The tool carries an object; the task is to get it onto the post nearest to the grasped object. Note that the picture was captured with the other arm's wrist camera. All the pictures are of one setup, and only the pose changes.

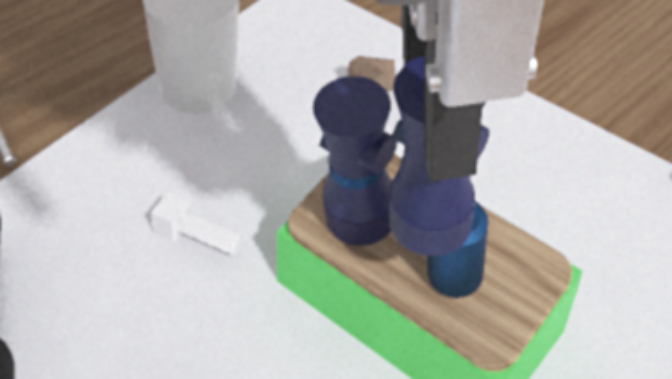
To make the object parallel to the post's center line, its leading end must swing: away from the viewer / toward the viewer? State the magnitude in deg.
0 degrees

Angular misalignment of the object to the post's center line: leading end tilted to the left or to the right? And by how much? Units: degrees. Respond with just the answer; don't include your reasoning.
left, 2 degrees

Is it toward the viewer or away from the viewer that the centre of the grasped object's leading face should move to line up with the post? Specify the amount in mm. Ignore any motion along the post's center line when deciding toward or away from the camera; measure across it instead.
away, 3 mm
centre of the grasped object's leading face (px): (430, 220)
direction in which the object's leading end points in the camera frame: [0.06, 0.68, 0.73]

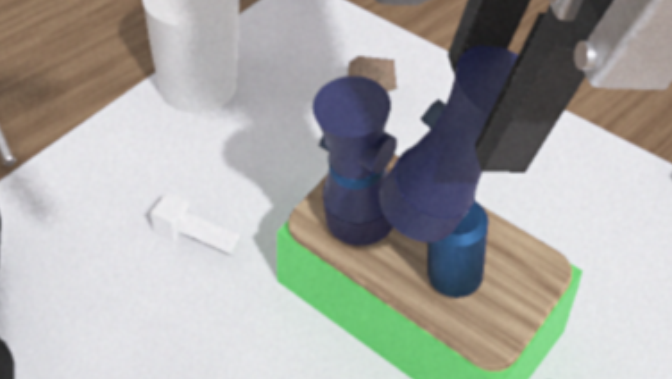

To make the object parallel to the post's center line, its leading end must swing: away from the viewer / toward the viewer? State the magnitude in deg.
0 degrees

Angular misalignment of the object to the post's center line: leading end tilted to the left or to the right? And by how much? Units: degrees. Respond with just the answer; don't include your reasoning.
left, 20 degrees

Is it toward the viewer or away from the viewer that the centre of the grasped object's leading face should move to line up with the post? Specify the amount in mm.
away, 2 mm
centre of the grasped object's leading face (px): (418, 205)
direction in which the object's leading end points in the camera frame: [-0.25, 0.63, 0.74]

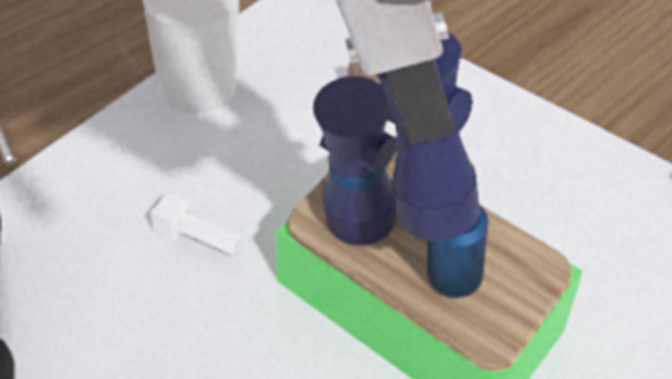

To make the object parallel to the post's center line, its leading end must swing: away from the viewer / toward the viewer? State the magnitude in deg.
away, 9 degrees

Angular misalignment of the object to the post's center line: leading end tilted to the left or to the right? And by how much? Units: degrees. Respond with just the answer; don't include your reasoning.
right, 7 degrees
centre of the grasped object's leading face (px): (438, 210)
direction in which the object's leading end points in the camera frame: [0.18, 0.78, 0.60]
